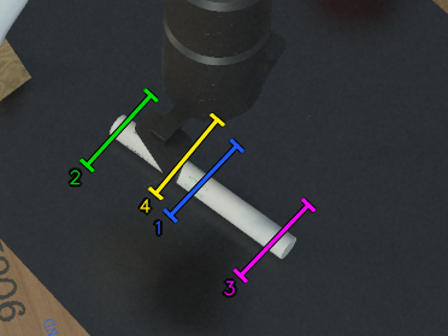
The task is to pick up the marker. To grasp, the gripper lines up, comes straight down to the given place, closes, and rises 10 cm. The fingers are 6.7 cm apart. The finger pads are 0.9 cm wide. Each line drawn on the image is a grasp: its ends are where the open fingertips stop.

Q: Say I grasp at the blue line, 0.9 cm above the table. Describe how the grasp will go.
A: It's held firmly, and lifts cleanly.
